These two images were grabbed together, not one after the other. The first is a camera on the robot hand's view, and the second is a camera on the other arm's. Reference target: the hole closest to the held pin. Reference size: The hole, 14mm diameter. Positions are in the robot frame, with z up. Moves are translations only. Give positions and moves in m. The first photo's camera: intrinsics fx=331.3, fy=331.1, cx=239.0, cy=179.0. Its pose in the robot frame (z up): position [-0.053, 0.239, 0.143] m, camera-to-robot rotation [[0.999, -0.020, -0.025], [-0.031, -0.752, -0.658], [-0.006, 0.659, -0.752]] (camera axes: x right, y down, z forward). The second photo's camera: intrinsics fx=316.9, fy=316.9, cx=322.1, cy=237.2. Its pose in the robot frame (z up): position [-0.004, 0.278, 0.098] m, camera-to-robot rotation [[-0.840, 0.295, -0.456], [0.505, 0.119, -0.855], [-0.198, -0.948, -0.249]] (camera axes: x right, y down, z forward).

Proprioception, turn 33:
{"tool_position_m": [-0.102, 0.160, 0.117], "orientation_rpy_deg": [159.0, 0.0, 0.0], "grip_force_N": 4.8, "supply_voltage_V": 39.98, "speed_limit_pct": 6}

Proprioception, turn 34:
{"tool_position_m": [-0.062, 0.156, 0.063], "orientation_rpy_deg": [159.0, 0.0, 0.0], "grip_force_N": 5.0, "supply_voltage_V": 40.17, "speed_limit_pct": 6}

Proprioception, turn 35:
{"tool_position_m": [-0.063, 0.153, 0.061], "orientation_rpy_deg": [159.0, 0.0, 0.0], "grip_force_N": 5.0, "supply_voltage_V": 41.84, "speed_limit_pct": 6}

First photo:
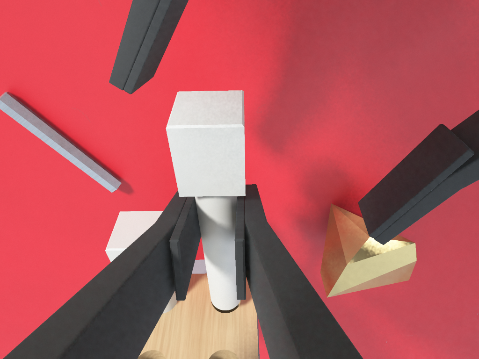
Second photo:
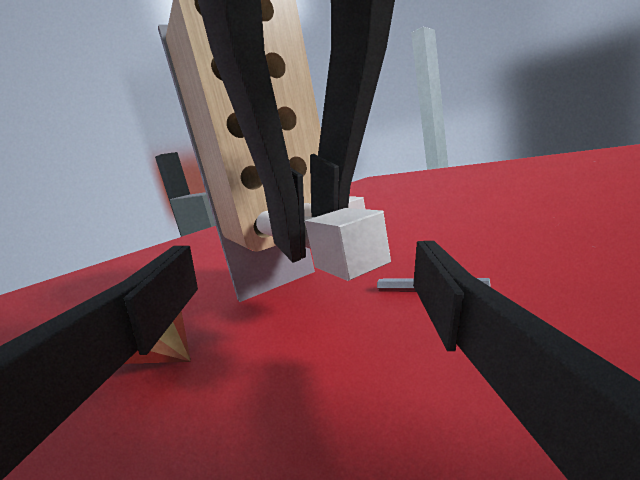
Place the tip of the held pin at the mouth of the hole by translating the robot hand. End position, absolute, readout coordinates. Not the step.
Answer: [-0.064, 0.145, 0.058]
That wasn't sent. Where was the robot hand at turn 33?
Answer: [-0.102, 0.160, 0.117]
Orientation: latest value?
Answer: [159.0, 0.0, 0.0]
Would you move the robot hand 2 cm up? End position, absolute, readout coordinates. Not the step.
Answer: [-0.063, 0.153, 0.081]
